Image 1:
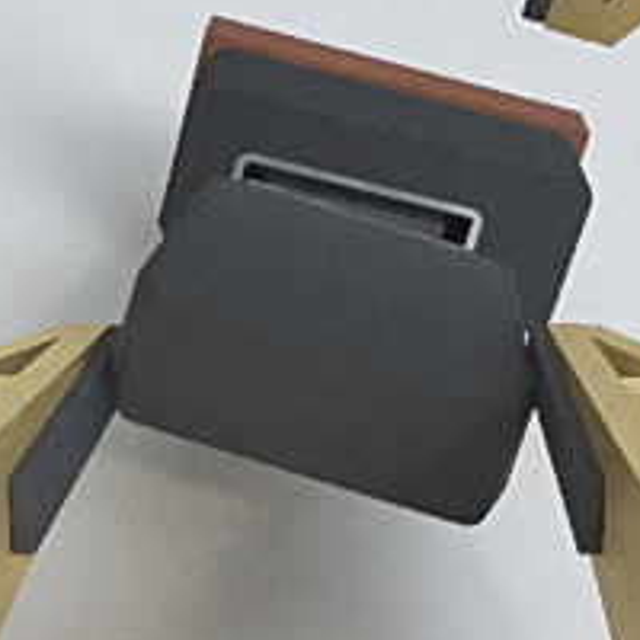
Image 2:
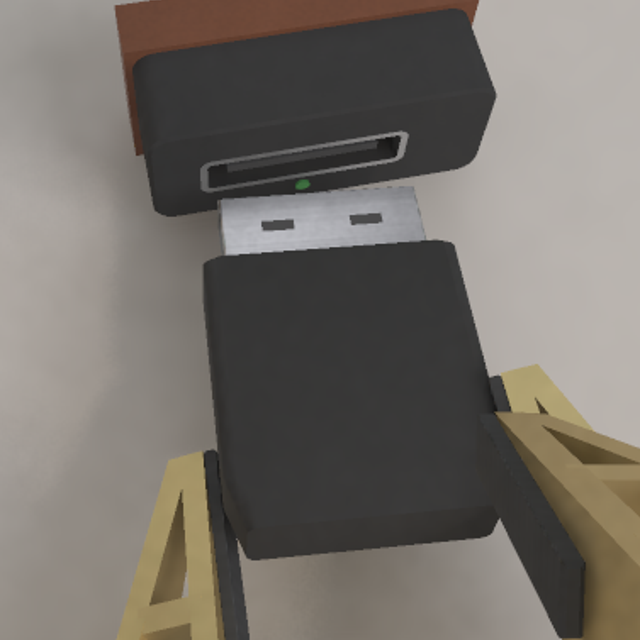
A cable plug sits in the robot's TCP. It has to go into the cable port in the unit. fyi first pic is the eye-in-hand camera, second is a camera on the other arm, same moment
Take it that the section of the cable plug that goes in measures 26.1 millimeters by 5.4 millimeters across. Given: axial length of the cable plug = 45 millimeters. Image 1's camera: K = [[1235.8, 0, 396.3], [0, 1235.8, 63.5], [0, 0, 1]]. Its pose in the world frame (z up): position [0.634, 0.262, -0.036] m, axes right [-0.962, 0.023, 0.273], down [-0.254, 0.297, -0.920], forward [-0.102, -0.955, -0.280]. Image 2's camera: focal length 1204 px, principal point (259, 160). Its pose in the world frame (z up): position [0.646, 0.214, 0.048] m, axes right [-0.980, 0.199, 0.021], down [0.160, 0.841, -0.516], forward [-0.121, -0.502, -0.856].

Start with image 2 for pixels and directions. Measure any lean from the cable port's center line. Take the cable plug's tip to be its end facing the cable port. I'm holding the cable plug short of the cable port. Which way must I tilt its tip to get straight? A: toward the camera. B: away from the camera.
A
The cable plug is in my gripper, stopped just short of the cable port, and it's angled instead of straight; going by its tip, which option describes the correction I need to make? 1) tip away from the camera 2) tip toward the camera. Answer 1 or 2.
2
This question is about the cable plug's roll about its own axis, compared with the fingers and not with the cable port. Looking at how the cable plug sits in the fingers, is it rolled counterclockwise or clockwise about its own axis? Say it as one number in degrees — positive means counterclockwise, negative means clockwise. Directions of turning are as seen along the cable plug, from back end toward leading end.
-17.6
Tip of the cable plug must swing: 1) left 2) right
1
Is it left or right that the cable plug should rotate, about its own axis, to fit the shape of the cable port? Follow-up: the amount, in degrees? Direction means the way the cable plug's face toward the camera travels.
1.9 degrees left
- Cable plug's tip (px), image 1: (354, 237)
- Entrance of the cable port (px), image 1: (354, 213)
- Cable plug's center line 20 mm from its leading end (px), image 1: (340, 298)
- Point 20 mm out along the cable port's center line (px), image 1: (352, 297)
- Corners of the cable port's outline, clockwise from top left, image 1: (245, 160), (474, 217), (459, 264), (233, 208)
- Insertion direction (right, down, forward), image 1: [-0.02, -0.30, 0.95]
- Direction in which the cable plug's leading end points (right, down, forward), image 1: [0.03, -0.14, 0.99]
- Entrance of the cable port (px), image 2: (304, 161)
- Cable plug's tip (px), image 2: (315, 203)
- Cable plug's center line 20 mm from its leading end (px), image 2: (338, 332)
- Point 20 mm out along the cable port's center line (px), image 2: (338, 293)
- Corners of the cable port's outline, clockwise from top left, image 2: (207, 166), (401, 134), (396, 157), (208, 188)
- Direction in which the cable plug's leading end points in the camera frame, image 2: [-0.11, -0.77, 0.62]
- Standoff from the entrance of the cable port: 6.7 mm
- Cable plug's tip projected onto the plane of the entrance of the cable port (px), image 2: (304, 161)
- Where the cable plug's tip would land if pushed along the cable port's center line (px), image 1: (354, 211)
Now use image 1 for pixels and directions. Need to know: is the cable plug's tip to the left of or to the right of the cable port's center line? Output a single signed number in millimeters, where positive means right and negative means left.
0.0
